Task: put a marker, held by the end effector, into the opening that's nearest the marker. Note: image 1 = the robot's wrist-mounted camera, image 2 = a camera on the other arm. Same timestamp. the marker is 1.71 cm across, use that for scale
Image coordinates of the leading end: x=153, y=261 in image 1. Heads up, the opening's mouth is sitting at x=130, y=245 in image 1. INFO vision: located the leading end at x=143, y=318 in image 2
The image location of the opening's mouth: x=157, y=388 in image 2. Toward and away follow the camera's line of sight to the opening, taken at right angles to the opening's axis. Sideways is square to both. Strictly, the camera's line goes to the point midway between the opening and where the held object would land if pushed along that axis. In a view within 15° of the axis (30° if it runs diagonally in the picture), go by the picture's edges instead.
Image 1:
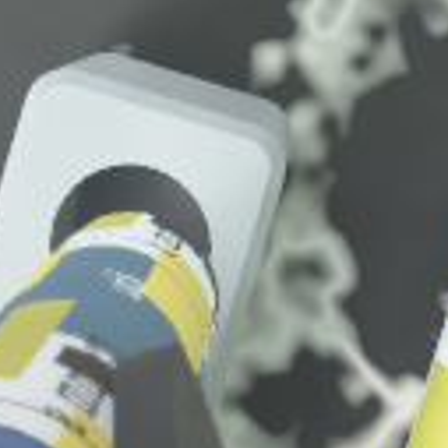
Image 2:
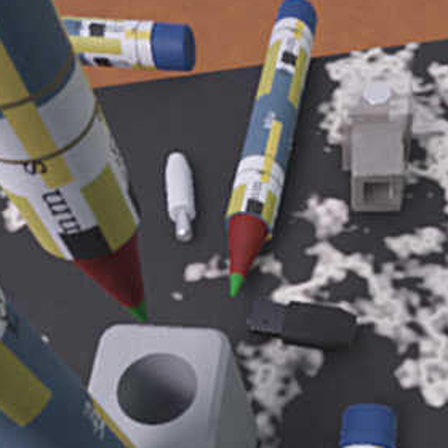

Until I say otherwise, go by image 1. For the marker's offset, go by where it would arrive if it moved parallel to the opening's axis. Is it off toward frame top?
Yes

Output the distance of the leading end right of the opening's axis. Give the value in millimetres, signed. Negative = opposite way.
+4.9

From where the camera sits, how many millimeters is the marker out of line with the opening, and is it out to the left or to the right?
4.9 mm, to the right
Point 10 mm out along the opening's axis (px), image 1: x=122, y=256
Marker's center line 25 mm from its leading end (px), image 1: x=134, y=294
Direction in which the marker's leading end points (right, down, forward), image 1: [0.11, 0.08, 0.99]
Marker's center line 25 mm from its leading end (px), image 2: x=97, y=234
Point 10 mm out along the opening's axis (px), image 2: x=144, y=368
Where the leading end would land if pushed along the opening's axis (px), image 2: x=176, y=378
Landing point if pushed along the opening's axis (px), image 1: x=170, y=233

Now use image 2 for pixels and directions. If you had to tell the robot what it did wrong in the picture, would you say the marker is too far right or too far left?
I'd say it's too far right.

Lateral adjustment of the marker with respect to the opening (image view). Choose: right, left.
Left
